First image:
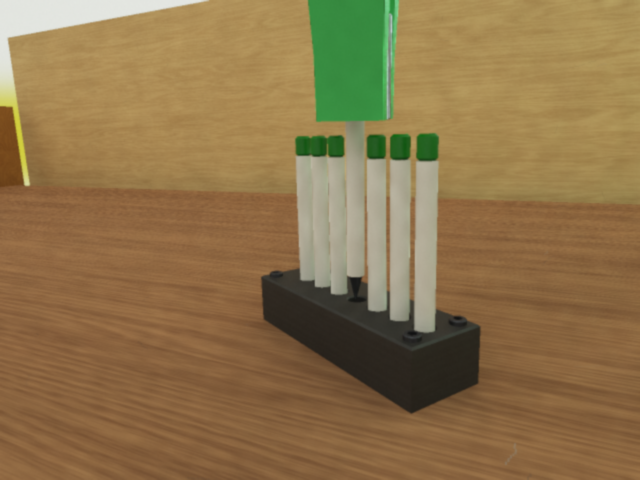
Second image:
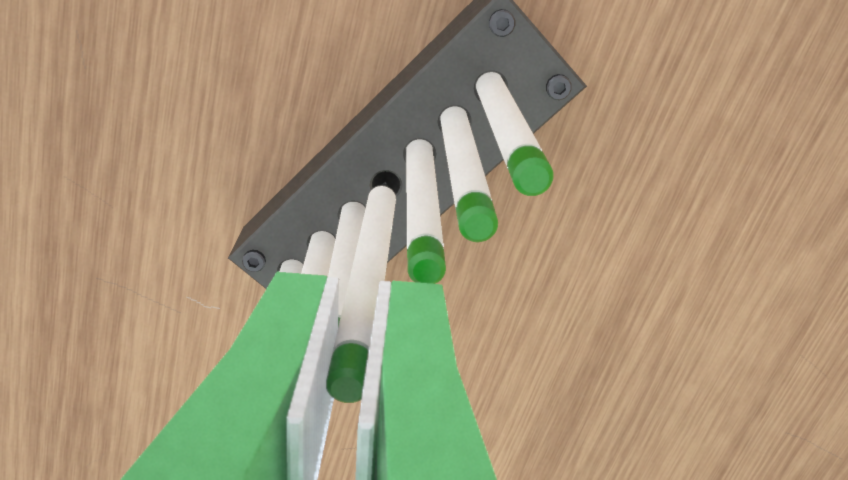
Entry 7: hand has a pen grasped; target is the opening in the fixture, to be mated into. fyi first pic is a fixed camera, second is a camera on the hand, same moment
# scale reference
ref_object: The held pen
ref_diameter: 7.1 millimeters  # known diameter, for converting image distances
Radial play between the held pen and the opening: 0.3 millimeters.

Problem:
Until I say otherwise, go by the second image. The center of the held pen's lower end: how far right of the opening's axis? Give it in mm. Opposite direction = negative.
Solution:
0

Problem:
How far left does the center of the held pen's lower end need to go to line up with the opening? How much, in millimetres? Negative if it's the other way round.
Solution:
0

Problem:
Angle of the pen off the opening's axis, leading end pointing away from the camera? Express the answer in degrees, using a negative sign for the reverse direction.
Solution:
-1.1

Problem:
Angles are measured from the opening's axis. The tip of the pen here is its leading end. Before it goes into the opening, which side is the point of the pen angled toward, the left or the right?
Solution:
It's angled toward the right.

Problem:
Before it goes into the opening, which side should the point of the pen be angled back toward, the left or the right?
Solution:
It should be angled back toward the left.
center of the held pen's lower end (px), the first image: x=355, y=298
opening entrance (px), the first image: x=357, y=298
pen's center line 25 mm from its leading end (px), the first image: x=355, y=240
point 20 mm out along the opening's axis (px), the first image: x=356, y=251
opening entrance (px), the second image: x=386, y=185
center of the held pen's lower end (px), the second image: x=384, y=183
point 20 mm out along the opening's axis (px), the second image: x=384, y=214
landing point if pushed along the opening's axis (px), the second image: x=384, y=183
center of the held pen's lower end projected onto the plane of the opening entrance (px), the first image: x=355, y=299

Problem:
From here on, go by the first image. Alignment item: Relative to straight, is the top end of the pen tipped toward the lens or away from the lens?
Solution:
The top end is tipped 2.6° toward the lens.

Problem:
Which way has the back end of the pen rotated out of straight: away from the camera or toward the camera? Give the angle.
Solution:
Toward the camera, 2.6°
